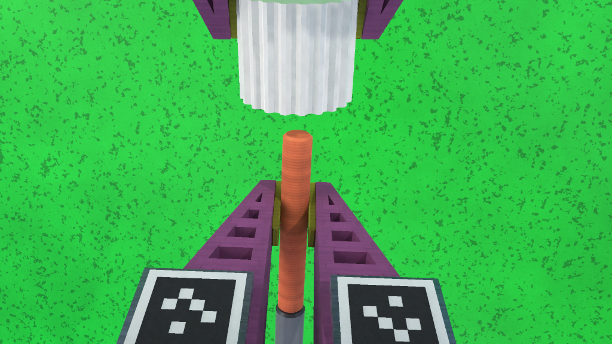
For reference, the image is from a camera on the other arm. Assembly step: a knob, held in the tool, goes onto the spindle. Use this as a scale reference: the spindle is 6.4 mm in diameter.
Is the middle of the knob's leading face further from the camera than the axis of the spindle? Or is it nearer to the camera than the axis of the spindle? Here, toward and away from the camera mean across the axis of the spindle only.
further

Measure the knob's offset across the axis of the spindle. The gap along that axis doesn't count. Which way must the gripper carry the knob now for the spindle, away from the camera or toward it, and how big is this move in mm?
Toward the camera, 4.0 mm.

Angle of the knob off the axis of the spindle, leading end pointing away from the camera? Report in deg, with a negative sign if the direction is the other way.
3

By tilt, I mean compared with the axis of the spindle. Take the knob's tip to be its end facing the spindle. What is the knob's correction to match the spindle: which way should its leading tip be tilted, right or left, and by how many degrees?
Left, 2 degrees

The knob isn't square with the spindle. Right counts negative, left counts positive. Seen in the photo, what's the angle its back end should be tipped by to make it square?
-2°

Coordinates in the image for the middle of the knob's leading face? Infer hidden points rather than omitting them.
(296, 95)

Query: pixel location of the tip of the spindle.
(297, 133)

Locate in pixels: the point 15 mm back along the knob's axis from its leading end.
(297, 23)

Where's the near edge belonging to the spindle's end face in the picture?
(297, 138)

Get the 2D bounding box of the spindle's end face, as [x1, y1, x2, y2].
[286, 129, 309, 138]

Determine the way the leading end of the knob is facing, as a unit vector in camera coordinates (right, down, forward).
[-0.02, 0.88, 0.47]

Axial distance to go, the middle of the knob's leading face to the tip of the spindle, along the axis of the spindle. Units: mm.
7.2 mm

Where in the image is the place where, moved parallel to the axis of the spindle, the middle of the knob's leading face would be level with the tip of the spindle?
(295, 127)

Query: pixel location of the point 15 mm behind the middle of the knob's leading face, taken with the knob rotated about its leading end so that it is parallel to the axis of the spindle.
(299, 22)

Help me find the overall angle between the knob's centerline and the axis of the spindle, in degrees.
4°
